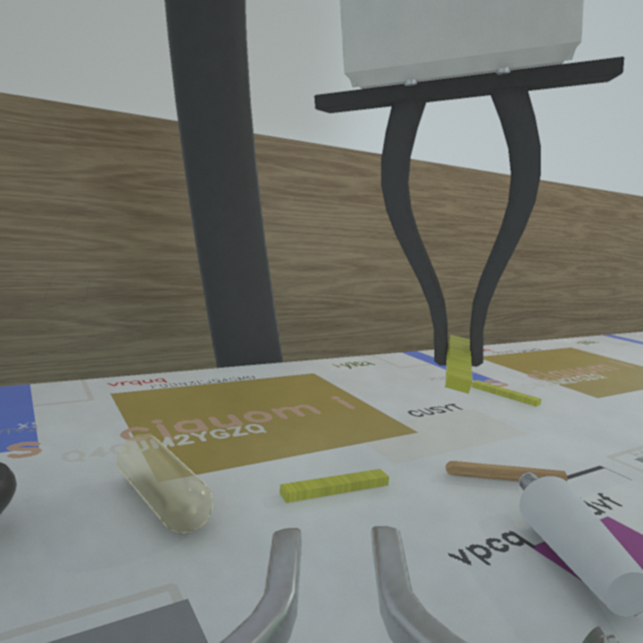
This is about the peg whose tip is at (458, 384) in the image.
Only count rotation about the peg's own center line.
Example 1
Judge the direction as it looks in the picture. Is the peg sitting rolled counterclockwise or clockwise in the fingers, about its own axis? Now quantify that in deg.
clockwise, 15.4°
